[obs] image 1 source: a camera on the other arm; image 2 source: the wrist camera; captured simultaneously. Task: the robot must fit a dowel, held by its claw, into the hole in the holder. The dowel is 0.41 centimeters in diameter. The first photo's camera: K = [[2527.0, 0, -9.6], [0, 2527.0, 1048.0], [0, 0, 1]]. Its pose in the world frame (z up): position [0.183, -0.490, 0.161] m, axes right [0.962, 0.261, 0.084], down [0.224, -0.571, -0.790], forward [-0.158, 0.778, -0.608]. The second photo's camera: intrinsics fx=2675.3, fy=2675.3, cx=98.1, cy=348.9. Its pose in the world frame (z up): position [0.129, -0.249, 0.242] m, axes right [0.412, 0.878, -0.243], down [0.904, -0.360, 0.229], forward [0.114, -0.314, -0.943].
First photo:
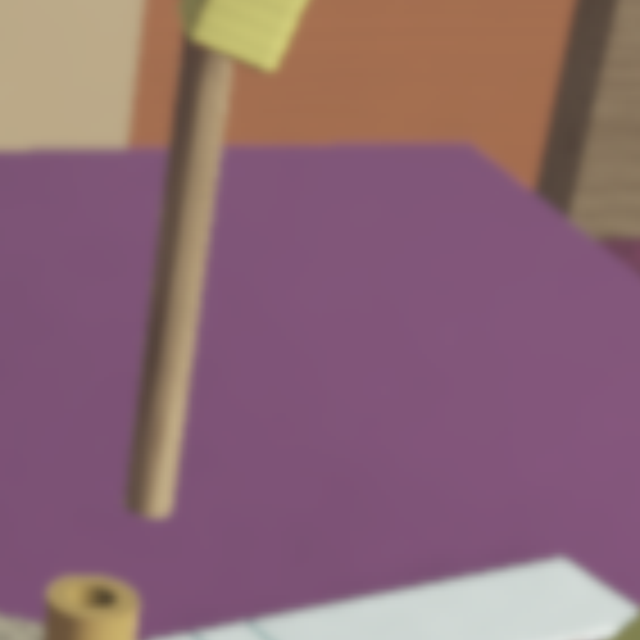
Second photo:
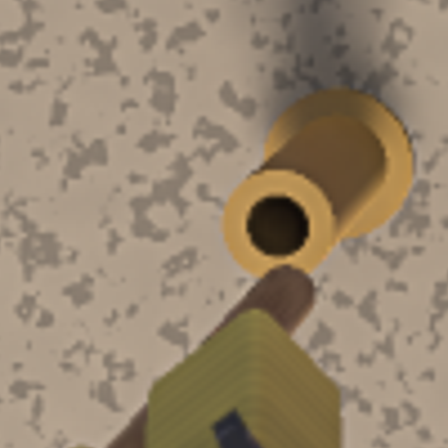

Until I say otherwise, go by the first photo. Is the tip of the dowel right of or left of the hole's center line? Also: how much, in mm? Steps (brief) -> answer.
Tip at (146, 506), hole at (92, 596)
Gap along the axis ≈ 9.0 mm
Pushed straight in, it lands at (134, 600)
Its miss has a component of 41.9 px right
Scale that way ≈ 11.45 px/mm
Offset = 41.9 / 11.45 = 3.7 mm
=> Right, 3.7 mm
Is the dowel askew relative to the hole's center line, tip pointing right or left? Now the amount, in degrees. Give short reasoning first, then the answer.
Tip at (146, 506)
30 mm back along its center line: (193, 152)
If it were straight, that would be at (193, 152)
The difference has a component of 0.0 px right
At about 12.82 px/mm, that's 0.0 / 12.82 = 0.0 mm
Its rear end leans asin(0.0 / 30) = 0° that way
=> 0°
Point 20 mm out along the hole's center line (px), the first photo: (119, 379)
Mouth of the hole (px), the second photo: (277, 226)
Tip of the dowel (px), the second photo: (286, 294)
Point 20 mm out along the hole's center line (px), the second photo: (221, 284)
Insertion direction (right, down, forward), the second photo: [0.24, -0.23, 0.94]
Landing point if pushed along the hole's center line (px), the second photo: (308, 267)
